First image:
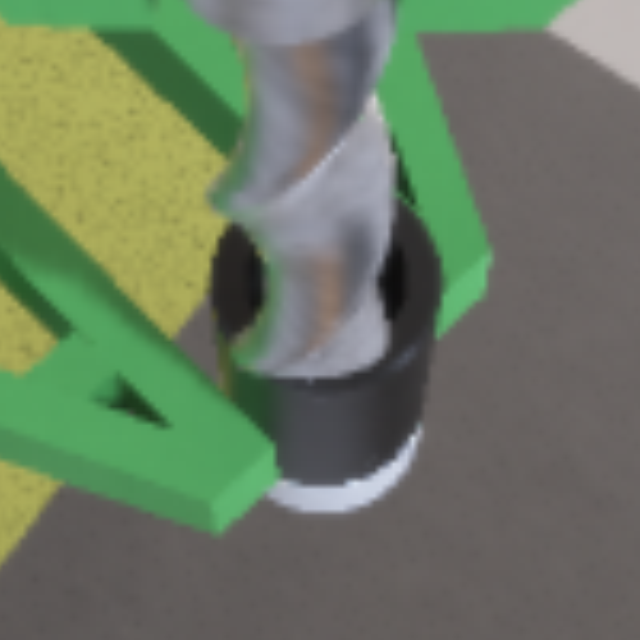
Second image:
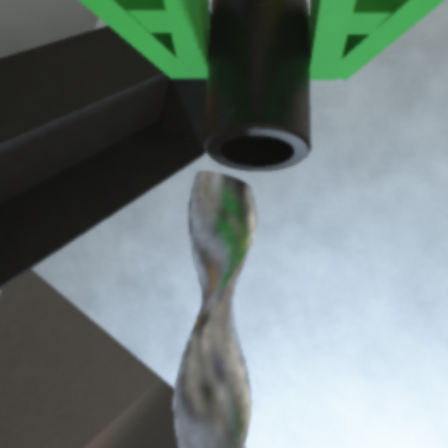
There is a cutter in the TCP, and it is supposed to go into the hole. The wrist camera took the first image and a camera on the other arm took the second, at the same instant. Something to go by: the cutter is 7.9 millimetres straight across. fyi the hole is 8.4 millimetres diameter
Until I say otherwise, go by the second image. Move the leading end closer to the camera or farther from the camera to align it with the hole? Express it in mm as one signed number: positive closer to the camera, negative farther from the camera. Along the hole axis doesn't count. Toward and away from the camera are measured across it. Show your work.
The second image: leading end at (224, 181), hole at (257, 151)
The first image: leading end at (308, 345), hole at (326, 278)
Let g be the gap along the axis, d the offset away from the second image's camera, and s the offset to the right in the second image
s ≈ -3.6 mm
In the second image it looks 3.4 mm out along the axis: 0.91 g + 0.42 d + 0.01 s = 3.4
In the first image it looks -3.3 mm out along the axis: 0.35 g - 0.69 d + 0.64 s = -3.3
Solving: g = 2.5 mm, d = 2.7 mm
Final answer: 2.7
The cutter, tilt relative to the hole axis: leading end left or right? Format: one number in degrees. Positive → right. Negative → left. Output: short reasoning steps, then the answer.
Leading end at (224, 181)
20 mm back along its center line: (215, 361)
If it were straight, that would be at (217, 361)
The difference has a component of 2.9 px left
At about 9.78 px/mm, that's 2.9 / 9.78 = 0.3 mm
Its rear end leans asin(0.3 / 20) = 1° that way, so its leading end points right
Final answer: 1
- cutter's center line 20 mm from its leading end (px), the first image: (299, 187)
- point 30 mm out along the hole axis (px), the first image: (333, 3)
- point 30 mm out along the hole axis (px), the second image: (253, 442)
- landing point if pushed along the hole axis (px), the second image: (225, 161)
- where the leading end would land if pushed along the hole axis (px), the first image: (308, 361)
